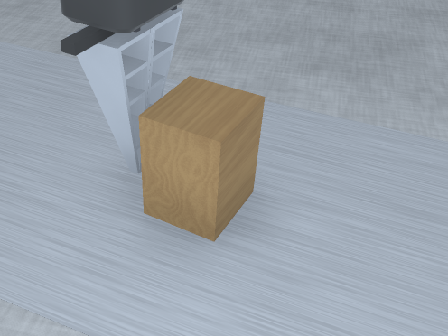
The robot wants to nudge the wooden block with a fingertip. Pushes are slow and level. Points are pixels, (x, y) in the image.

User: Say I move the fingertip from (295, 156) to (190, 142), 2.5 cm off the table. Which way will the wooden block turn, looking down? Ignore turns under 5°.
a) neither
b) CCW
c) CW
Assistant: b
